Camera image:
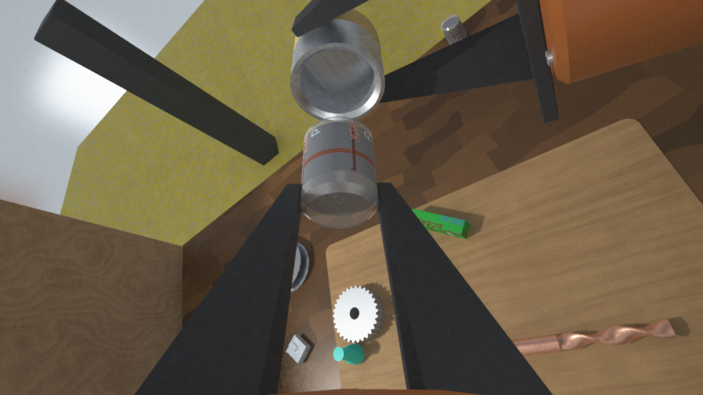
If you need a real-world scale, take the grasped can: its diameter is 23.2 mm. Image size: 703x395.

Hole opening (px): x=337, y=87
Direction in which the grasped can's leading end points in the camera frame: [-0.03, -0.81, 0.58]
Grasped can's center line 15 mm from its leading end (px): x=339, y=172
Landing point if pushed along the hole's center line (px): x=337, y=87
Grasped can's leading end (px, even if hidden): x=338, y=138
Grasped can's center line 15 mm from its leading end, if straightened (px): x=339, y=172
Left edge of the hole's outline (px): x=299, y=87
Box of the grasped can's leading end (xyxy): [310, 117, 366, 157]
